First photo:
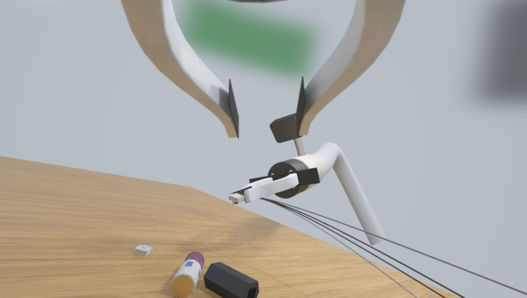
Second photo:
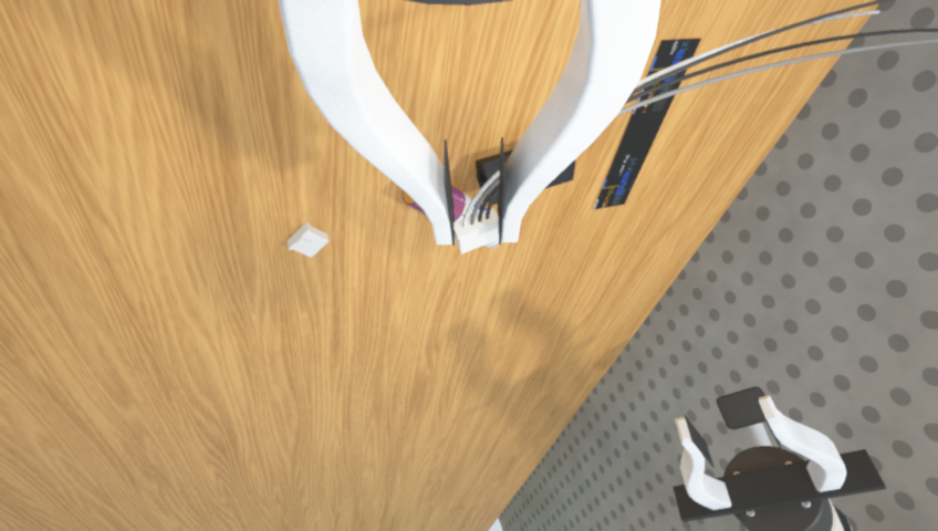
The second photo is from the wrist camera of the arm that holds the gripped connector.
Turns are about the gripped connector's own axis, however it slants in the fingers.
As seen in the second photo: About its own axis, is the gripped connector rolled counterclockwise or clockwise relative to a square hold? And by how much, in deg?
22° counterclockwise
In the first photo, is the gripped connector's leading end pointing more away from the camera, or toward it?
Toward
